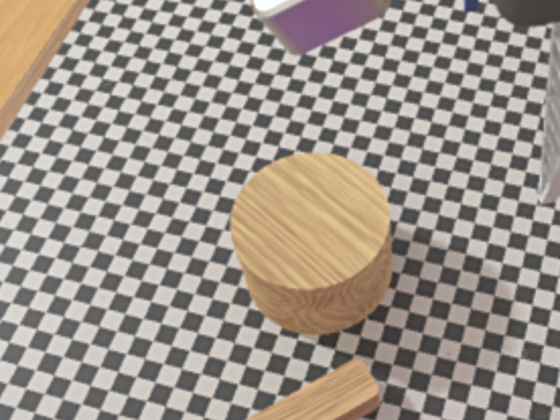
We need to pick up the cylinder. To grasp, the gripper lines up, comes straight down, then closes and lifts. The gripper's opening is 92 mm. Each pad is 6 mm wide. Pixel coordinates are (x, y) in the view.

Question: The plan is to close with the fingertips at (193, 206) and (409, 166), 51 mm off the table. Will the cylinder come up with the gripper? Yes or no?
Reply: No
